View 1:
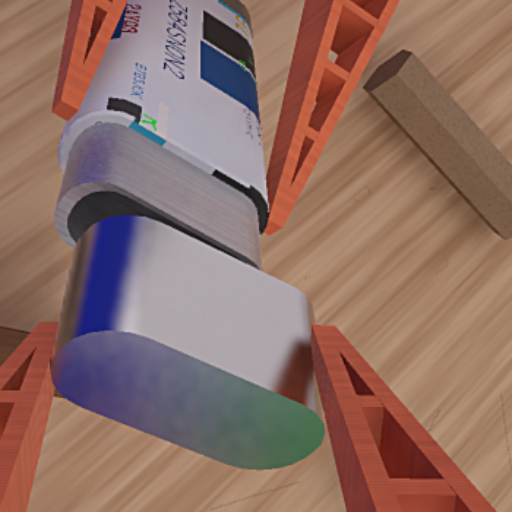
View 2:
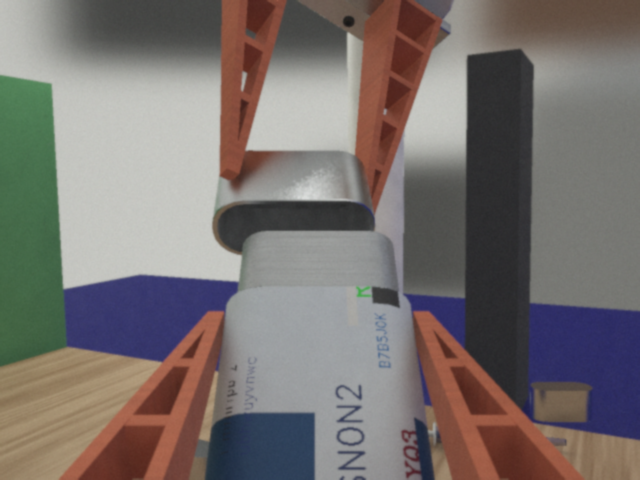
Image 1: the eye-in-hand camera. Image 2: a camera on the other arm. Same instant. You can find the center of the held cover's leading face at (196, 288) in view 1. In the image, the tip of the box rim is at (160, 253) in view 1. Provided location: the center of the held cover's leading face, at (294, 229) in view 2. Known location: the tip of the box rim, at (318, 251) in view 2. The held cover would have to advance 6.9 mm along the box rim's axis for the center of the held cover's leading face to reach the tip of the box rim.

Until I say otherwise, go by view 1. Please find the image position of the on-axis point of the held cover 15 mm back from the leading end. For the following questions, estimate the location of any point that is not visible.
(193, 357)

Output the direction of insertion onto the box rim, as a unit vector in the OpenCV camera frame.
[0.03, -0.58, 0.81]

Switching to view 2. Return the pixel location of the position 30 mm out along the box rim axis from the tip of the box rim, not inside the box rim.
(317, 179)

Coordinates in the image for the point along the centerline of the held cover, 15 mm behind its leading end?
(293, 196)

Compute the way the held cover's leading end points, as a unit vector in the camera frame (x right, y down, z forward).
[0.04, 0.65, -0.76]

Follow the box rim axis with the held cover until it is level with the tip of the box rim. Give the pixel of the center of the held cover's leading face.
(293, 247)

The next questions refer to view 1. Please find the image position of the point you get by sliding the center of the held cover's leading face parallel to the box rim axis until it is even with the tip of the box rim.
(196, 263)

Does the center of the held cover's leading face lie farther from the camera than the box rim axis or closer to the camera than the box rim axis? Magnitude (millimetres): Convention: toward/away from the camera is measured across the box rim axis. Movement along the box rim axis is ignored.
2.0 mm farther

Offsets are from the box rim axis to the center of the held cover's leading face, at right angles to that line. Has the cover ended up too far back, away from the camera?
Yes

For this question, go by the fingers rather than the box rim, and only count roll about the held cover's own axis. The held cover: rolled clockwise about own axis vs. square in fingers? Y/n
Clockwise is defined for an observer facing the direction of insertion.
yes

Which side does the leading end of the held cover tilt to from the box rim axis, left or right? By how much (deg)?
1.1° right

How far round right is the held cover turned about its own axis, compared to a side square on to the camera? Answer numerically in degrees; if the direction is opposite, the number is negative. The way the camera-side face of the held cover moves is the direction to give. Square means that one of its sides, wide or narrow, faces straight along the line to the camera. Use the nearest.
30.6

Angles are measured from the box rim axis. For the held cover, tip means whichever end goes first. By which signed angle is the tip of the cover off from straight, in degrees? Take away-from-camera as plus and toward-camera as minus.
-6.0°

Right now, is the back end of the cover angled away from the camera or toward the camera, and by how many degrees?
Away from the camera, 6.0 degrees

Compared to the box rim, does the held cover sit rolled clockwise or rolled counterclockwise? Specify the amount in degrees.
1.7° counterclockwise

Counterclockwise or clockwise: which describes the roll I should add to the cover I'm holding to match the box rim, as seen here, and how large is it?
Clockwise, 1.7°.
